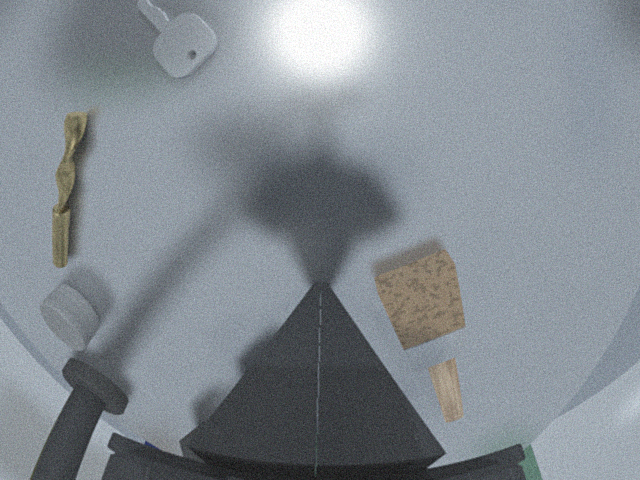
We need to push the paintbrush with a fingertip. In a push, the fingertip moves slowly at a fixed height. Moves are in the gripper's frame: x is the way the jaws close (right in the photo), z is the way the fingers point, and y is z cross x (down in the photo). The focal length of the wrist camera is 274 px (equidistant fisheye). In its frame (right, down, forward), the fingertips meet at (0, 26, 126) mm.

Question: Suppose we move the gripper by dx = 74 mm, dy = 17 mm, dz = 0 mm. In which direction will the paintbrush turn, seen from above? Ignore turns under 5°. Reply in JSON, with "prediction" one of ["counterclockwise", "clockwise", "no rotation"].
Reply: {"prediction": "clockwise"}

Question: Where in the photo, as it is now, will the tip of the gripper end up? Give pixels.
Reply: (454, 317)

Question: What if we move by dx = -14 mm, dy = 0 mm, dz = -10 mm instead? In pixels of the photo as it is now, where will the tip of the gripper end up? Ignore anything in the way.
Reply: (289, 310)

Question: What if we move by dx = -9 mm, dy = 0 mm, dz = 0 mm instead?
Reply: (302, 295)
